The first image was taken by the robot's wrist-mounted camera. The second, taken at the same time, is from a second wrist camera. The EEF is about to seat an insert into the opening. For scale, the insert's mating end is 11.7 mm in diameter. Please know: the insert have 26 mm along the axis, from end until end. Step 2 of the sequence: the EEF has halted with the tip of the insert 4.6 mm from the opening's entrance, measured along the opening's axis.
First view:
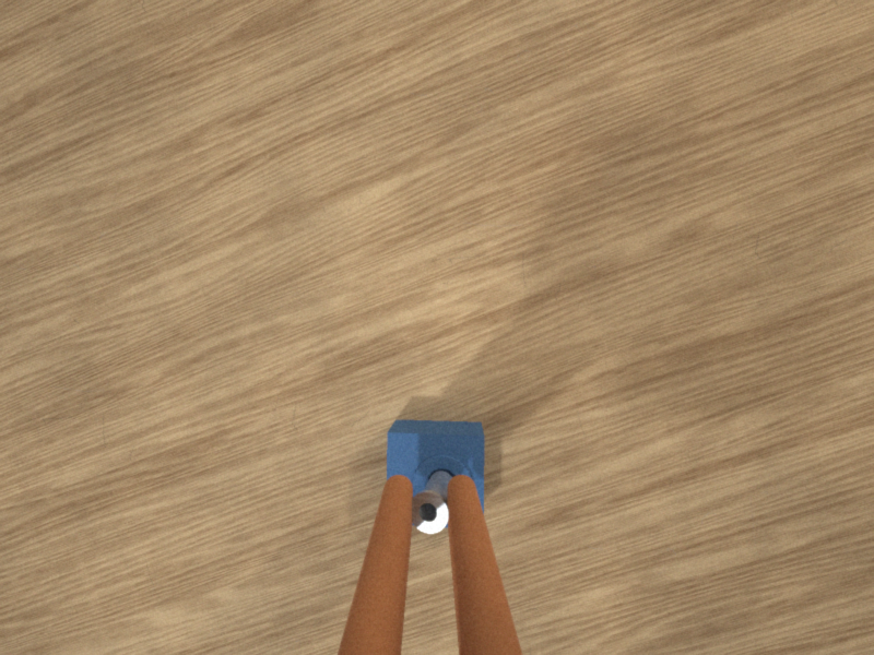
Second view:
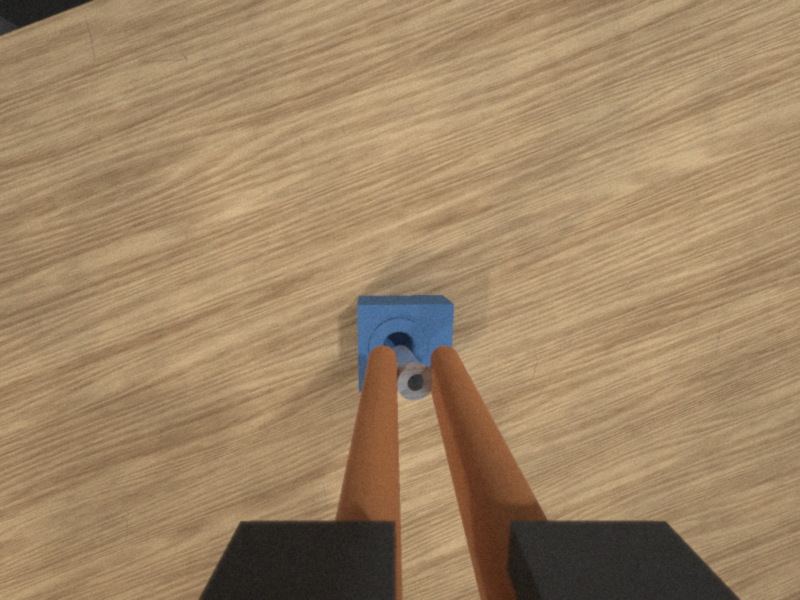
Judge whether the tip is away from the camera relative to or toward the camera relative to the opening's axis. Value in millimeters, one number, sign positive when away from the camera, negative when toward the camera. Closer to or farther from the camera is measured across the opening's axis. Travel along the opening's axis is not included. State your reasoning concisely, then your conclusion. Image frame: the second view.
The second view: tip at (399, 356), opening at (398, 347)
The first view: tip at (442, 483), opening at (442, 486)
Let g be the gap along the axis, d the offset away from the second view's camera, and s the offset to the right in the second view
s ≈ -0.9 mm
In the second view it looks 4.6 mm out along the axis: 0.36 g + 0.93 d + 0.01 s = 4.6
In the first view it looks -1.0 mm out along the axis: 0.42 g - 0.85 d + 0.31 s = -1.0
Solving: g = 4.7 mm, d = 3.2 mm
So: +3.2
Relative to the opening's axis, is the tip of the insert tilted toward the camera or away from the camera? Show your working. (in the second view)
If it were straight, the insert would be seen about 23° from end-on
It's seen about 27° from end-on
Its back end leans 27 - 23 = 4° away from the camera, so its tip points toward the camera
So: toward
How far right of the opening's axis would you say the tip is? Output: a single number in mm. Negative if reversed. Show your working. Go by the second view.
Tip at (399, 356), opening at (398, 347)
Gap along the axis ≈ 4.6 mm
Pushed straight in, it lands at (398, 353)
Its miss has a component of 1.8 px left
Scale that way ≈ 2.04 px/mm
Offset = 1.8 / 2.04 = 0.9 mm
So: -0.9
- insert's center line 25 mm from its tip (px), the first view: (429, 510)
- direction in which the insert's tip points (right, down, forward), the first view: [0.24, 0.02, 0.97]
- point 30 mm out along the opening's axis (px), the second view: (406, 373)
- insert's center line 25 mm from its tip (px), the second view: (415, 380)
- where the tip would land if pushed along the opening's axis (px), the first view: (442, 479)
